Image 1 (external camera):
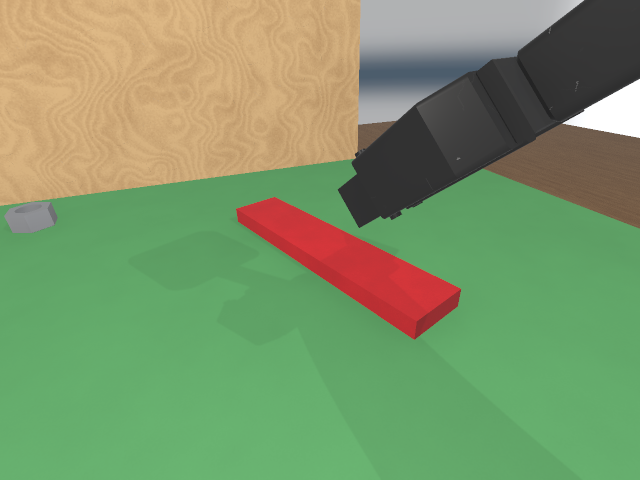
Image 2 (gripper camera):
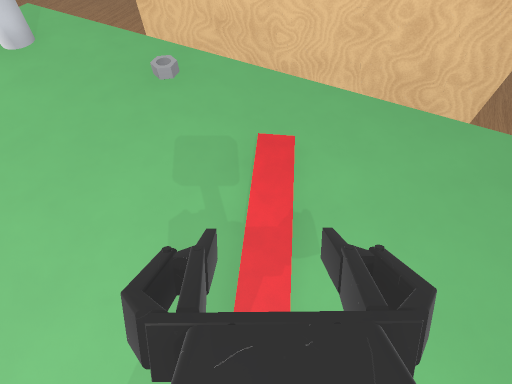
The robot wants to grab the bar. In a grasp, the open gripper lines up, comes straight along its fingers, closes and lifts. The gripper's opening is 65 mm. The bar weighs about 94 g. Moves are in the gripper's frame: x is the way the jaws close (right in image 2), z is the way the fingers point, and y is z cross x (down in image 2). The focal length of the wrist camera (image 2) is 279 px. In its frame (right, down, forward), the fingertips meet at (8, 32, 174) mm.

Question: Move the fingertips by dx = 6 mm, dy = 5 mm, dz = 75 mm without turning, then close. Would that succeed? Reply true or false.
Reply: true

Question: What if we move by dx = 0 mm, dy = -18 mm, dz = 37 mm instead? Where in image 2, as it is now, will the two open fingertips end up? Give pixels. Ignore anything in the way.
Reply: (222, 200) and (310, 199)

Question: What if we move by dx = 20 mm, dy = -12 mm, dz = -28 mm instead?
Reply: (247, 245) and (373, 244)
